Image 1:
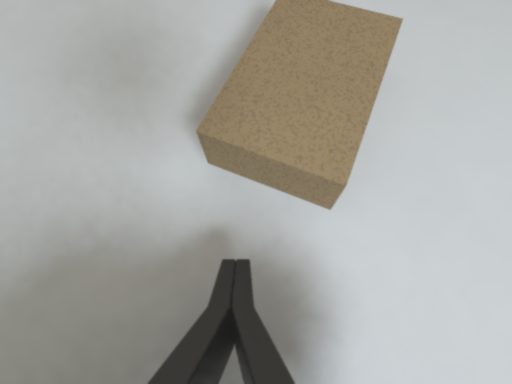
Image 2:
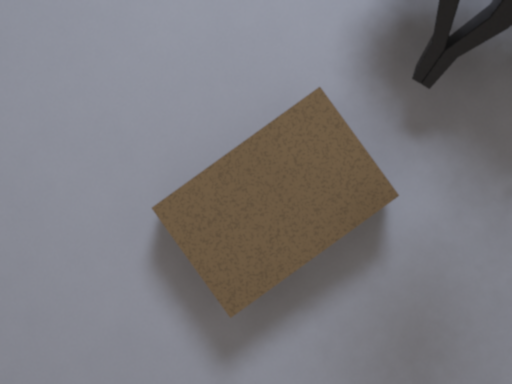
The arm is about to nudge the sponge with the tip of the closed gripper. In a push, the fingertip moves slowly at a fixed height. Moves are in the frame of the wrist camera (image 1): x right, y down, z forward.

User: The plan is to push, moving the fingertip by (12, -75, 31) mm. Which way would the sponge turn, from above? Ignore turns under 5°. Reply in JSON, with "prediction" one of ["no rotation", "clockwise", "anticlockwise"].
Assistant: {"prediction": "clockwise"}
